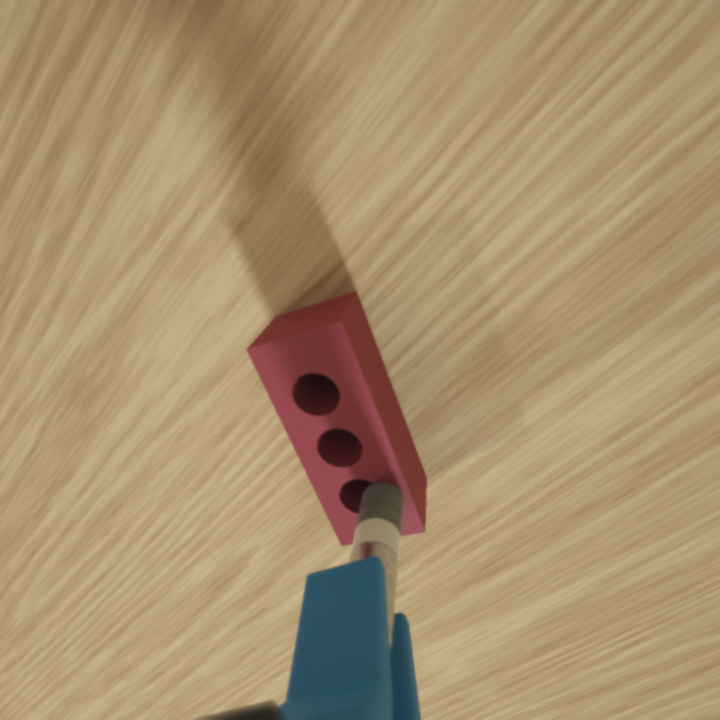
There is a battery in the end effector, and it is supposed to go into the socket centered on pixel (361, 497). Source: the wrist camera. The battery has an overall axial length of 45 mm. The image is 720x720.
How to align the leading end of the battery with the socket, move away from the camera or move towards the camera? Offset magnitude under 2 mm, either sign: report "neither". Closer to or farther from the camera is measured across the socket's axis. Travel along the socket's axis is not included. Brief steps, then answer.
Leading end at (383, 498), socket at (361, 497)
Gap along the axis ≈ 0.4 mm
Pushed straight in, it lands at (383, 497)
Its miss has a component of 4.0 px towards the camera
Scale that way ≈ 3.03 px/mm
Offset = 4.0 / 3.03 = 1.3 mm
Answer: neither

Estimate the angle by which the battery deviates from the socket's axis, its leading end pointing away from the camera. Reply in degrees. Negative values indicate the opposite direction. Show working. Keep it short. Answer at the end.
If it were straight, the battery would be seen about 42° from end-on
It's seen about 39° from end-on
Its back end leans 42 - 39 = 3° towards the camera, so its leading end points away from the camera
Answer: 3

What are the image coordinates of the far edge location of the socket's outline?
(358, 513)

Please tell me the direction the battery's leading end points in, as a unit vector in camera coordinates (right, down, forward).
[0.14, -0.37, 0.92]

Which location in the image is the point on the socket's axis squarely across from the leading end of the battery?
(360, 498)

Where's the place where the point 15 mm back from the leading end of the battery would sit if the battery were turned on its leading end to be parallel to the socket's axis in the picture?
(376, 543)
